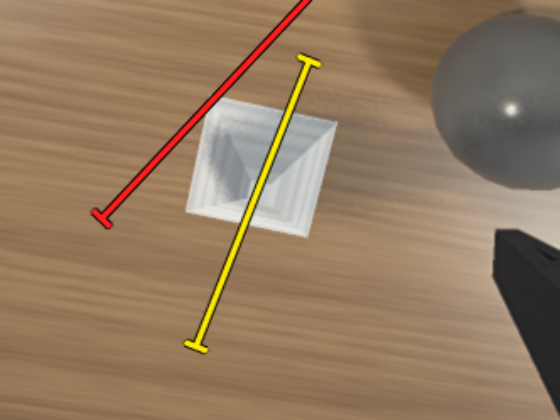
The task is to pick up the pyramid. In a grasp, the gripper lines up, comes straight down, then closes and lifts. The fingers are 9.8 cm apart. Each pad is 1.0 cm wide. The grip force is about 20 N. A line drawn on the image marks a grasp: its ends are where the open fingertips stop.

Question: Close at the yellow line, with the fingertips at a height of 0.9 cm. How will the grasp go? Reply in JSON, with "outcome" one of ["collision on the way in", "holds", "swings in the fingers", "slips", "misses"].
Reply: {"outcome": "slips"}
